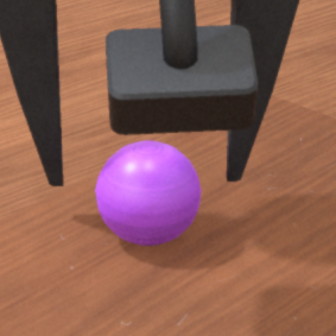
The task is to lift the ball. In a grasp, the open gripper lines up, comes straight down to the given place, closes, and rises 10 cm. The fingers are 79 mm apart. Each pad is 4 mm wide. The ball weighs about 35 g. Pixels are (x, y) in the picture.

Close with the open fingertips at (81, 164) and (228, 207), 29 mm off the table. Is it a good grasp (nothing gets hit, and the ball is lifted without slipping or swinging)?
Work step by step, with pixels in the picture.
Way in: clear.
The fingers overlap it by 20 mm from their tips.
Width at the pads: 46 mm
Once gripped, the pads press on it about 10° from head-on.
Weight: about 35 g
Center of mass: (148, 193), 1 mm horizontally from the middle of where it's gripped
The pads can hold that.
Answer: Yes.
